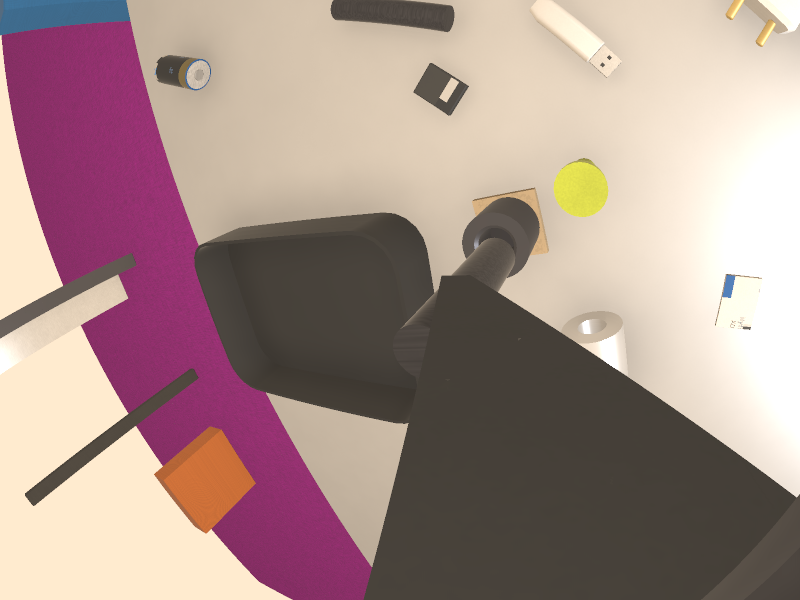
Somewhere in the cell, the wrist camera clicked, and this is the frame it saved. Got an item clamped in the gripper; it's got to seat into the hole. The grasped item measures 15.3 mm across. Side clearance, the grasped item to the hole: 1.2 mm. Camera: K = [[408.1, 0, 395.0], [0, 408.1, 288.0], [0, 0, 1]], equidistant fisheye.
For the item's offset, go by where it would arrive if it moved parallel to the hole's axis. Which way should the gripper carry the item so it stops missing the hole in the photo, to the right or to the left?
It should carry it to the left.

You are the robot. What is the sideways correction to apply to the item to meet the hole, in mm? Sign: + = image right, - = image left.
-9 mm

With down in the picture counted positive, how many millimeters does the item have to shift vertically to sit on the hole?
11 mm

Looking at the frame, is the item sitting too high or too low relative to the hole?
Too high

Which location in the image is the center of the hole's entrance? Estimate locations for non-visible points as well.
(495, 246)

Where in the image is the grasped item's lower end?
(495, 257)

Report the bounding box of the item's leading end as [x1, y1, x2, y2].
[476, 237, 515, 275]

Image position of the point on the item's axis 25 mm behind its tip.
(477, 281)

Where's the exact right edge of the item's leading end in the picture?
(515, 260)

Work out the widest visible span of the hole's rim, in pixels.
37

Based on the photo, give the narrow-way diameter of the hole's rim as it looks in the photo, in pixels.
33

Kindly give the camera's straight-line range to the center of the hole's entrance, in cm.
19.7 cm

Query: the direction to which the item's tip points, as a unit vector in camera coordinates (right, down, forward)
[0.45, -0.39, 0.80]

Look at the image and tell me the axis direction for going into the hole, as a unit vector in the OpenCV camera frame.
[0.45, -0.41, 0.79]

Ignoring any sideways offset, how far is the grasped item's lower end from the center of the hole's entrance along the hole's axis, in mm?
38 mm

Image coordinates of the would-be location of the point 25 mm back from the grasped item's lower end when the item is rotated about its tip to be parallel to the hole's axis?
(477, 283)

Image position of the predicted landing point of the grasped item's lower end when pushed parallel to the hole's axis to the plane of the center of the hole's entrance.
(515, 228)
